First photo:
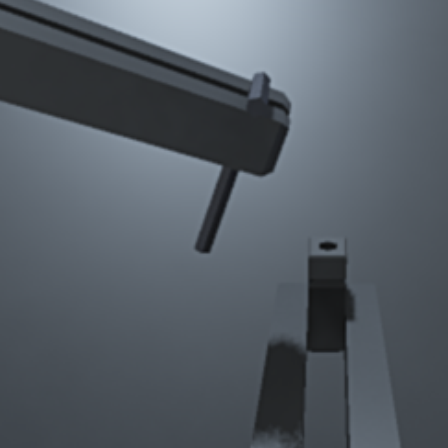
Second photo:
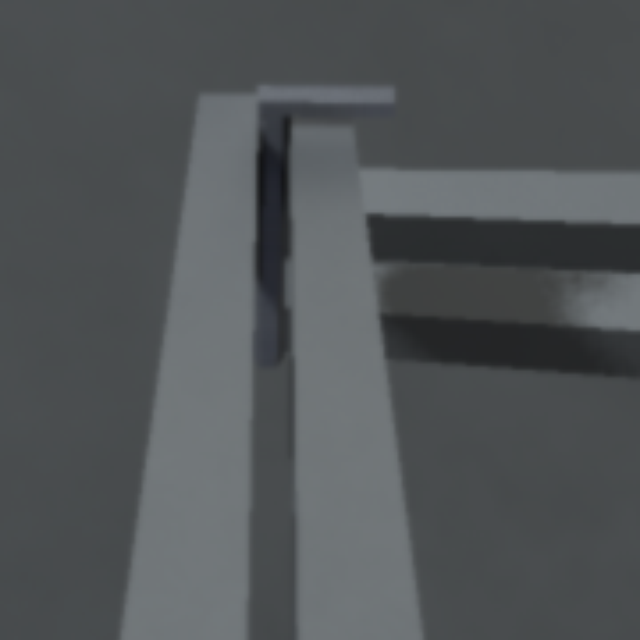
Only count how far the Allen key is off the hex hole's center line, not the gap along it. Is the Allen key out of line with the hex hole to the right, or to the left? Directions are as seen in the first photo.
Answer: left

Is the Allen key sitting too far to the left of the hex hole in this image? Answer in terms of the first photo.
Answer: Yes

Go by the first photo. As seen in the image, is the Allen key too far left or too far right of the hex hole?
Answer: Too far left

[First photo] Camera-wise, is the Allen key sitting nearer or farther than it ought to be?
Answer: nearer

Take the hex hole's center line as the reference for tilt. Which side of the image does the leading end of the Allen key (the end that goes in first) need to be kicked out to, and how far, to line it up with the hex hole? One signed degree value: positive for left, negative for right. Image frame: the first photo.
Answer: -19°
